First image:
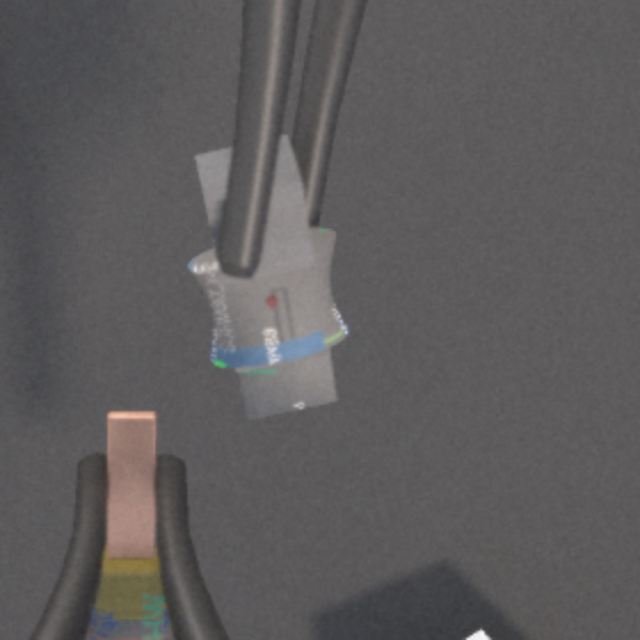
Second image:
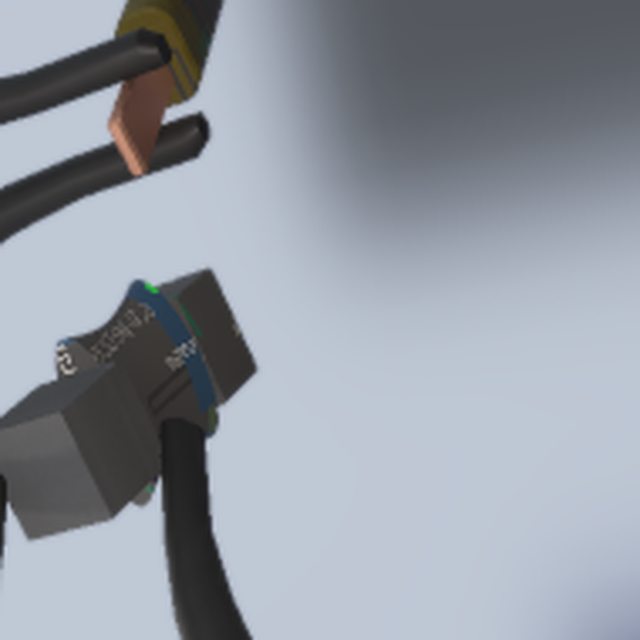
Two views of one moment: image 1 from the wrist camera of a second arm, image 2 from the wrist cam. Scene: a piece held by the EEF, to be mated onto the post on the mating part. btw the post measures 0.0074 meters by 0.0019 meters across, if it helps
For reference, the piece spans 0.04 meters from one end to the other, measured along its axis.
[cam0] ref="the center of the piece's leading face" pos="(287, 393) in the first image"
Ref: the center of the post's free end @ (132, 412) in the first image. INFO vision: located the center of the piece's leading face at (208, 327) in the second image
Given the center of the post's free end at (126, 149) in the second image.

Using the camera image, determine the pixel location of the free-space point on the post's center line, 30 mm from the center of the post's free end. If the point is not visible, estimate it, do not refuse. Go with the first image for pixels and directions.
(133, 222)
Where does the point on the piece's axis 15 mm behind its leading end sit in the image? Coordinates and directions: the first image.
(273, 316)
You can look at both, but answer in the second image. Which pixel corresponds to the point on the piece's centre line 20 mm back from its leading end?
(131, 397)
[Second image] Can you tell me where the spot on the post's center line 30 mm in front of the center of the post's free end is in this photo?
(82, 277)
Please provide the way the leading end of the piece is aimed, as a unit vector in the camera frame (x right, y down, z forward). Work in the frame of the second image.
[0.46, -0.40, 0.79]
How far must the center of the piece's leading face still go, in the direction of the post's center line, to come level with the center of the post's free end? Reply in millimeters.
4 mm
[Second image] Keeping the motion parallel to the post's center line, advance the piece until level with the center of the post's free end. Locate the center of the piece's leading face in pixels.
(211, 312)
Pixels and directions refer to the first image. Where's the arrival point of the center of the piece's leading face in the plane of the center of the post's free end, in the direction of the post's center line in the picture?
(286, 414)
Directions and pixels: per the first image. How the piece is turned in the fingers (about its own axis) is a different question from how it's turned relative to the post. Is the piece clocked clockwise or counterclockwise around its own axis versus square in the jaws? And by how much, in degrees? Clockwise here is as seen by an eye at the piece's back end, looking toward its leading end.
counterclockwise, 29 deg
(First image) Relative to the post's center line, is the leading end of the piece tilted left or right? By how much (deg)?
right, 12 deg
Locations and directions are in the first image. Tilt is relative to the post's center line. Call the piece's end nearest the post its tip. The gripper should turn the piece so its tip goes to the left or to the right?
So the tip goes to the left.
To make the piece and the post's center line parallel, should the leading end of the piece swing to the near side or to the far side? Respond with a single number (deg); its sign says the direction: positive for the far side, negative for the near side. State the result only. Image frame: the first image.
-15
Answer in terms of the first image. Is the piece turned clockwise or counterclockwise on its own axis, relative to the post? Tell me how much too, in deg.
counterclockwise, 3 deg
